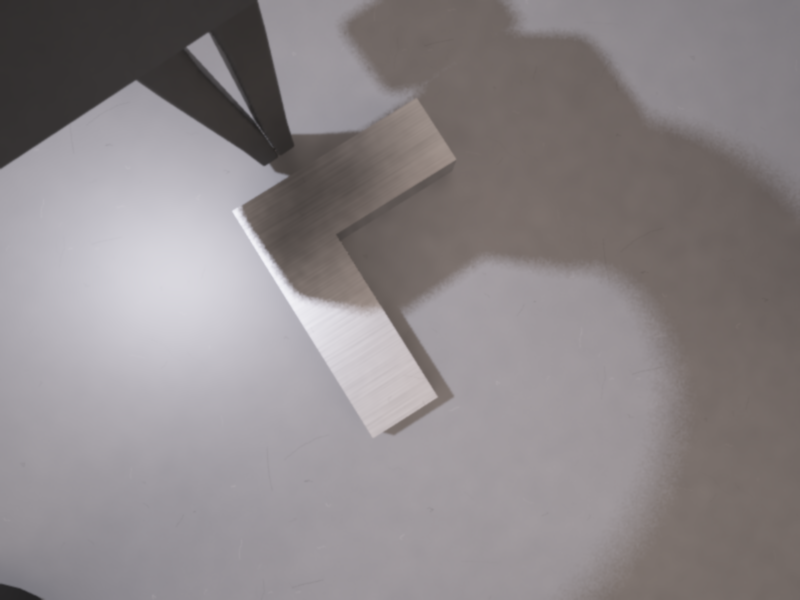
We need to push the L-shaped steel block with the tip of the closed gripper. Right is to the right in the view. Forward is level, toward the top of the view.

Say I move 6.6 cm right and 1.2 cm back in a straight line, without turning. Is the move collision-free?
No
